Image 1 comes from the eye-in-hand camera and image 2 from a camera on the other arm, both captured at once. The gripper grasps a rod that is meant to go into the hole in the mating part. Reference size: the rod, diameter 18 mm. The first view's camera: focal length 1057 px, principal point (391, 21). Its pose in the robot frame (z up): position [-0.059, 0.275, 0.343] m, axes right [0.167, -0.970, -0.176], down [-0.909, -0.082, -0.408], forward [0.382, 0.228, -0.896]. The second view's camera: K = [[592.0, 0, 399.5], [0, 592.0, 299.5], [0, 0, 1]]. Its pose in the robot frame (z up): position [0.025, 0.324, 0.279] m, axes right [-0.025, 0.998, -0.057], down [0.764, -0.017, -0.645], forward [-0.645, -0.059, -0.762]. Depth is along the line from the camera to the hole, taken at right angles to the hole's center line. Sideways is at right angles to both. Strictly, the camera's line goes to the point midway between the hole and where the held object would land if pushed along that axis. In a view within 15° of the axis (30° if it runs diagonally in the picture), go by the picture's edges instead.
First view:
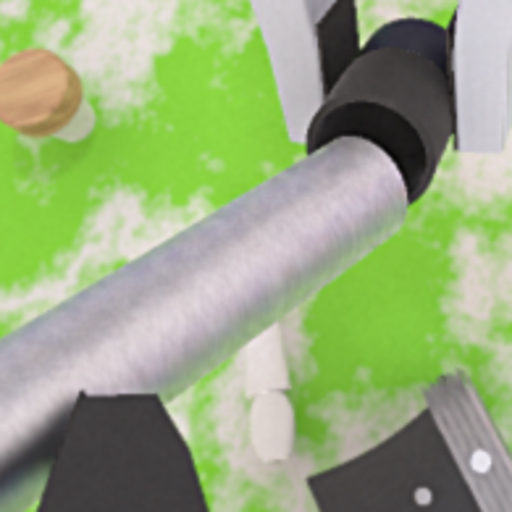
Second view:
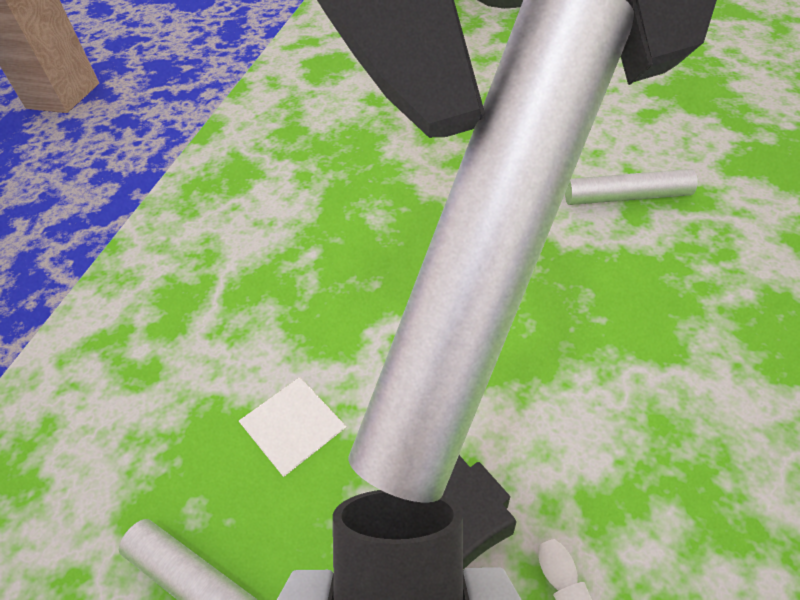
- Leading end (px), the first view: (362, 187)
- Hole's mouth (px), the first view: (369, 154)
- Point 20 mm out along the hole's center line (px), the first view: (333, 218)
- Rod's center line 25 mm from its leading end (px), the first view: (257, 258)
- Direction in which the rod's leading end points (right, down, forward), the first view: [0.59, -0.29, 0.75]
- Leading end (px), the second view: (395, 473)
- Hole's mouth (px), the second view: (397, 513)
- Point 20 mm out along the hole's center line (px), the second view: (396, 399)
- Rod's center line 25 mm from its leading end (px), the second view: (446, 344)
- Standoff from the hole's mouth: 6 mm
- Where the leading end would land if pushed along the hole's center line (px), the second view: (396, 506)
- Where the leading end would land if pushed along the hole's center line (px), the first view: (372, 169)
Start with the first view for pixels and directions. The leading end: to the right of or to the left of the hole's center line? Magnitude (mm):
2 mm right
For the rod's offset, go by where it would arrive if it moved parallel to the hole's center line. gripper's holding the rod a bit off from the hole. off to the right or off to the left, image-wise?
to the right
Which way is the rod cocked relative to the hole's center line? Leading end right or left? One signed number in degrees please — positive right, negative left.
20
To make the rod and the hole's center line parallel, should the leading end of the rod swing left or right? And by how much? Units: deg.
20° left
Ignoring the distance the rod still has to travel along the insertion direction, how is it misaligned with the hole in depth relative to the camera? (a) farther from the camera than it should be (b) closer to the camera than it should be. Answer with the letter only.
a
